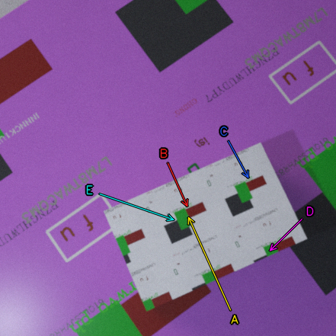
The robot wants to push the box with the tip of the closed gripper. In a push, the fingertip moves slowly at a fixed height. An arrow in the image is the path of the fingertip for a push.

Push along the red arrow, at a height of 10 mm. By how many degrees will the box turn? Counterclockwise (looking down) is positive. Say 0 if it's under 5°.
0

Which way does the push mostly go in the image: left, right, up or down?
down

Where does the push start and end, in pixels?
From [167, 163] to [187, 206]
